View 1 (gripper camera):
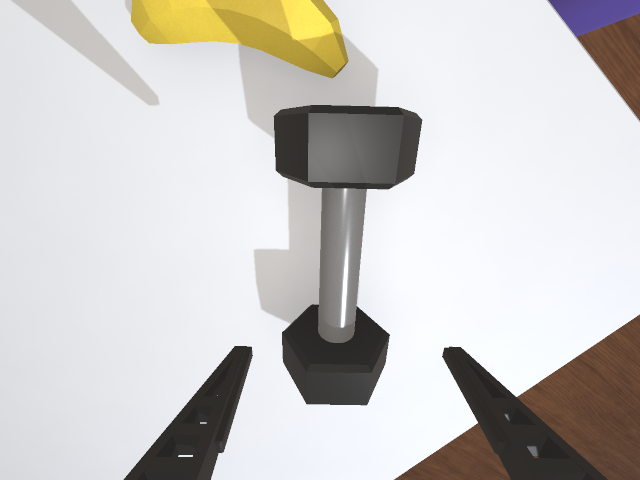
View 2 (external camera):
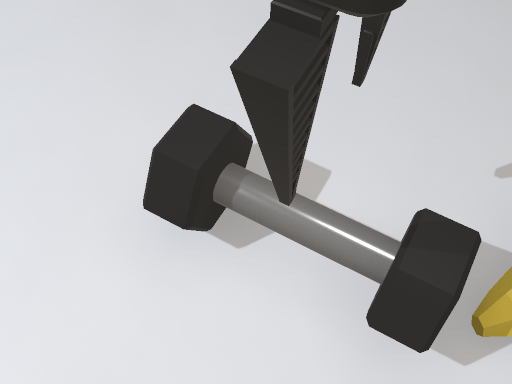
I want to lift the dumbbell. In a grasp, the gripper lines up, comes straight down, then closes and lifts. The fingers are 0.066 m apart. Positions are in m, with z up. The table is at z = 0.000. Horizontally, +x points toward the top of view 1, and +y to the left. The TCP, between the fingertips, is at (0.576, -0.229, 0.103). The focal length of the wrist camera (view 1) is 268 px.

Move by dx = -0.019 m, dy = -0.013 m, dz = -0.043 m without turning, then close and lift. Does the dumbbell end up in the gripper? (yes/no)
no
